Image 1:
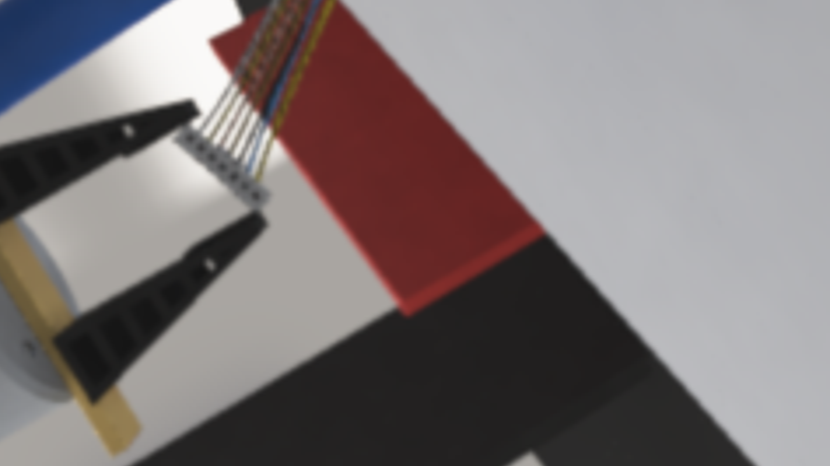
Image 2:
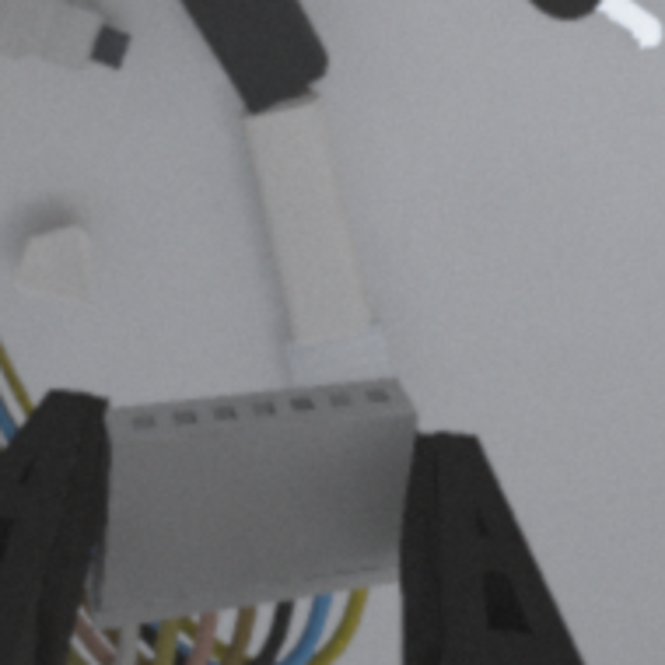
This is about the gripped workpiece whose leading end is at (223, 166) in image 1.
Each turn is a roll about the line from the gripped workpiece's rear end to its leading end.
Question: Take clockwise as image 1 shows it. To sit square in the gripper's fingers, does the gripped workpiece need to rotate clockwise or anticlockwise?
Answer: clockwise
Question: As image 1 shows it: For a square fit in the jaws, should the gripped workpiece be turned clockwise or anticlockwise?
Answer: clockwise
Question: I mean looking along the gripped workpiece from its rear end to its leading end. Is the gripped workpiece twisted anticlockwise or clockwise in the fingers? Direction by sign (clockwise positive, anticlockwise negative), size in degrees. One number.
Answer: 18.1
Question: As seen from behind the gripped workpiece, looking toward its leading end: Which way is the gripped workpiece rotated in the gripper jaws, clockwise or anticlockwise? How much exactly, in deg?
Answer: 18.1° clockwise
